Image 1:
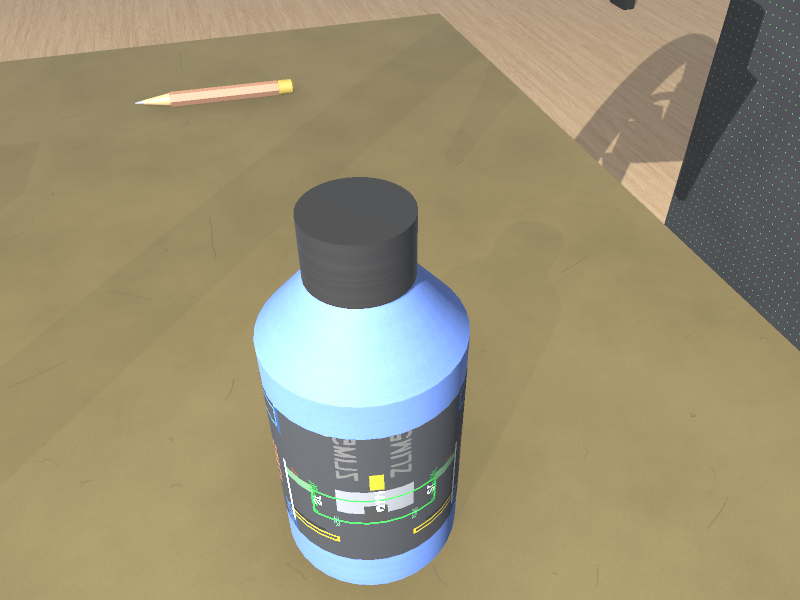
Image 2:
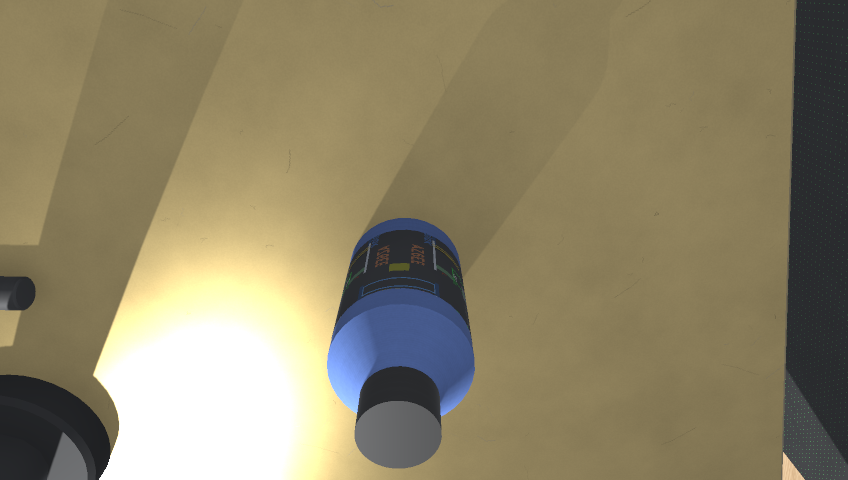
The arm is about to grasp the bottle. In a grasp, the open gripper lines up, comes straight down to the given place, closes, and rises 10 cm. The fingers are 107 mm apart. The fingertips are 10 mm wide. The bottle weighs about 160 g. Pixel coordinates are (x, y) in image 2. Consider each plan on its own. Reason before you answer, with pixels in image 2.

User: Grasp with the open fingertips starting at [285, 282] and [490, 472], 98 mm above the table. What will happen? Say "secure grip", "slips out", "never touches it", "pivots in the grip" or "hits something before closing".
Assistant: Way in: clear.
The fingers overlap it by 20 mm from their tips.
Width at the pads: 28 mm
Once gripped, the pads press on it head-on.
Weight: about 160 g
Center of mass: [403, 320], 2 mm horizontally from the middle of where it's gripped
The pads can hold that.
Answer: secure grip

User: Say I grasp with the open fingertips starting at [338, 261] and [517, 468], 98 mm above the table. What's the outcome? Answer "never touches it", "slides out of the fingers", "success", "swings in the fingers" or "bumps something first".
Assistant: Way in: clear.
The fingers overlap it by 20 mm from their tips.
They meet a corner or a slope.
That's too steep for friction to hold.
Answer: slides out of the fingers

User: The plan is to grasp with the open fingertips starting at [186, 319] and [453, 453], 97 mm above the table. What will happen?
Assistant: Way in: clear.
The fingers overlap it by 21 mm from their tips.
They meet a corner or a slope.
That's too steep for friction to hold.
Answer: It slips out of the fingers as they lift.

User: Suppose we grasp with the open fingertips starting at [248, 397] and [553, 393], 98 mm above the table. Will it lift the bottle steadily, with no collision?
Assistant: Way in: clear.
The fingers overlap it by 20 mm from their tips.
Width at the pads: 27 mm
Once gripped, the pads press on it head-on.
Weight: about 160 g
Center of mass: [403, 320], 0 mm horizontally from the middle of where it's gripped
The pads can hold that.
Answer: Yes

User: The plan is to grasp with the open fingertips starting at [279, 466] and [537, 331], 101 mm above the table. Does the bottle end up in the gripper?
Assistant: Way in: clear.
The fingers overlap it by 17 mm from their tips.
Width at the pads: 27 mm
Once gripped, the pads press on it head-on.
Weight: about 160 g
Center of mass: [403, 320], 1 mm horizontally from the middle of where it's gripped
The pads can hold that.
Answer: Yes
